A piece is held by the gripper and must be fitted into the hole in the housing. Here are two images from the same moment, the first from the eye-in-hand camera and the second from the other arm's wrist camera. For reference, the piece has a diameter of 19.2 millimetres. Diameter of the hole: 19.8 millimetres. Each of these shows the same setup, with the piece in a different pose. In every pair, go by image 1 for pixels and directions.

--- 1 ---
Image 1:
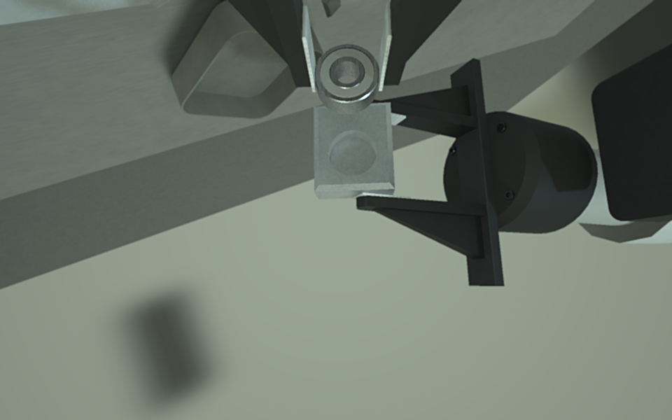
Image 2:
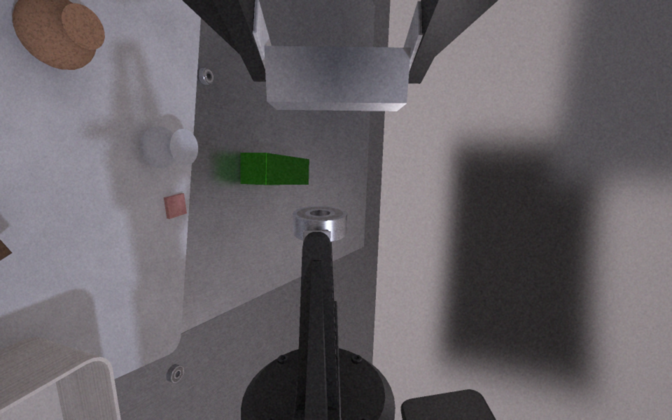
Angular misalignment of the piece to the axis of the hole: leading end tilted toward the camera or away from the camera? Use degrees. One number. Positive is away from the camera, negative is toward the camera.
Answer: 0

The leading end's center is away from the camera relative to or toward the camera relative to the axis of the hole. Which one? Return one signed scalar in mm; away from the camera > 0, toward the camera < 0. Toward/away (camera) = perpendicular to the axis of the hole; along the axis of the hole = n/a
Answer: 9

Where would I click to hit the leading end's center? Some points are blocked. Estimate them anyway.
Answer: (347, 86)

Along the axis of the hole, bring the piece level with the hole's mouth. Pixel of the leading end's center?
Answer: (351, 132)

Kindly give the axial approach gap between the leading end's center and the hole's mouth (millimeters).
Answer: 36 mm

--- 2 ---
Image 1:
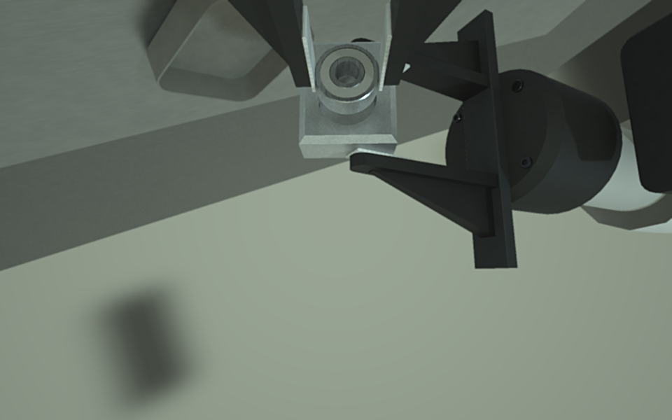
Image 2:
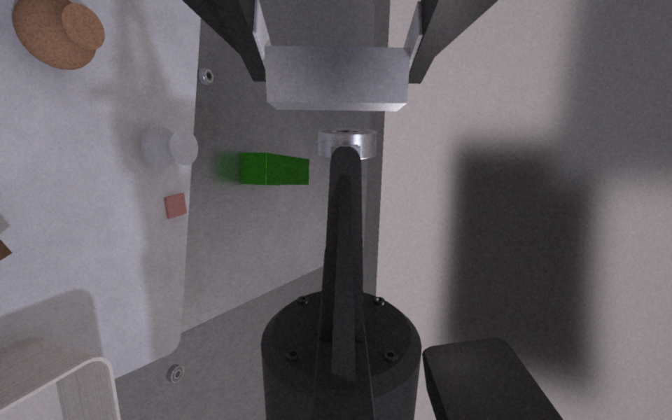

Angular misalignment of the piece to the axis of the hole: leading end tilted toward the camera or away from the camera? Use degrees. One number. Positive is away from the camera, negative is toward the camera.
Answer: 0

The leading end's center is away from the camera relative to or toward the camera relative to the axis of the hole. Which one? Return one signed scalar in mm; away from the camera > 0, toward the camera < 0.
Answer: 0

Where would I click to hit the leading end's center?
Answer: (347, 86)

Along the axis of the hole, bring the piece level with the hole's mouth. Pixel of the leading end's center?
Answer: (347, 97)

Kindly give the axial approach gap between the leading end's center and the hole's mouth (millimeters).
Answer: 7 mm
